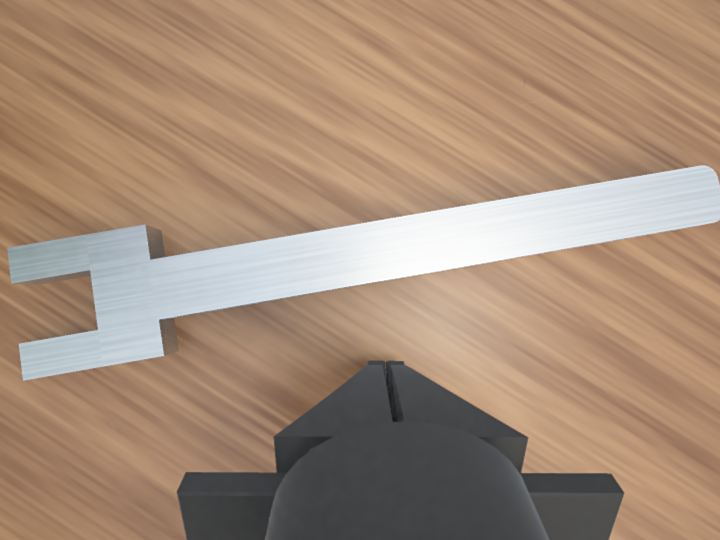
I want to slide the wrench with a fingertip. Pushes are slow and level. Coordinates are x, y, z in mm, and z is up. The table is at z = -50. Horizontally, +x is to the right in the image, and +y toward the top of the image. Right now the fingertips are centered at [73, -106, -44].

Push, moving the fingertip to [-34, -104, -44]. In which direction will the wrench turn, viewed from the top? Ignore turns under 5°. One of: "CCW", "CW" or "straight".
straight
